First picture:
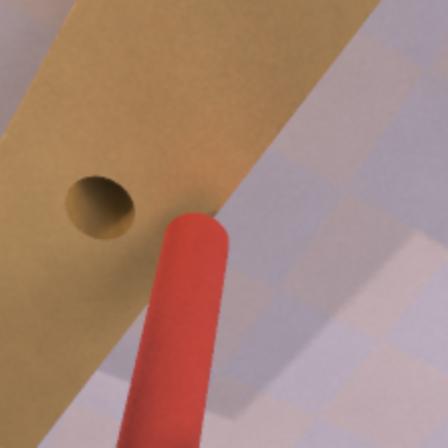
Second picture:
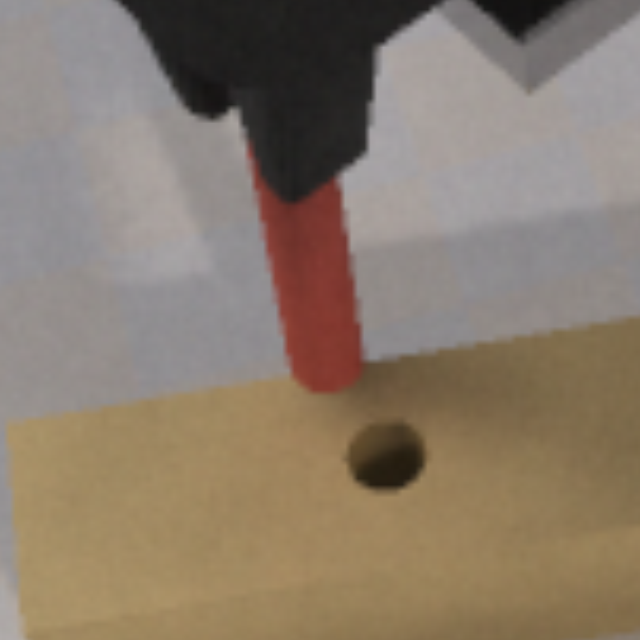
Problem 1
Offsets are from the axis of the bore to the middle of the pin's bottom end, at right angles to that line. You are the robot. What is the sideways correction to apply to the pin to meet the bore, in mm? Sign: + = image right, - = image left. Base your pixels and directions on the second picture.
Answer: +4 mm
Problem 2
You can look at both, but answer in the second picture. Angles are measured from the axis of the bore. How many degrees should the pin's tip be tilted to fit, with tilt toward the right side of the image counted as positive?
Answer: 3°
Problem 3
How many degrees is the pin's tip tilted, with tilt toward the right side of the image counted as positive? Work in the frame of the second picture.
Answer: -3°
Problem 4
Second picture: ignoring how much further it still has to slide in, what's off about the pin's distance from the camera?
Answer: it's too far
